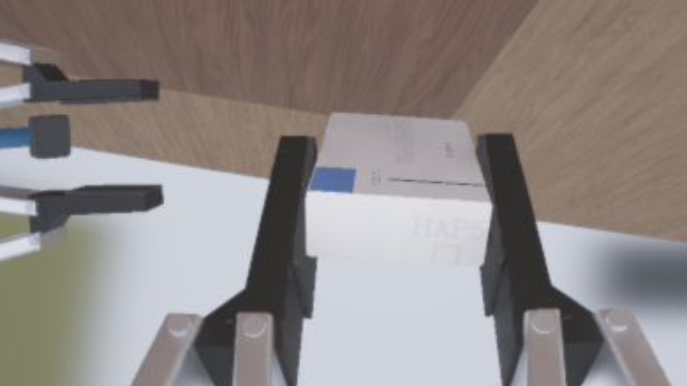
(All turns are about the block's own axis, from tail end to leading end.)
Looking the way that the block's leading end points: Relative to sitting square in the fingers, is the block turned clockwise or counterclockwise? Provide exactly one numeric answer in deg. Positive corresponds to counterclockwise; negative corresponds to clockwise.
-4.7
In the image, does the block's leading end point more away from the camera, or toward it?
Away
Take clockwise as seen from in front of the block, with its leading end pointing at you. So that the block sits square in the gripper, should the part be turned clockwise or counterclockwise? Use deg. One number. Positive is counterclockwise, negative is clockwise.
-4.7
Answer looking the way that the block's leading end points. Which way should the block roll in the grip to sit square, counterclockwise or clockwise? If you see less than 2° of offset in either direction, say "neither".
Counterclockwise
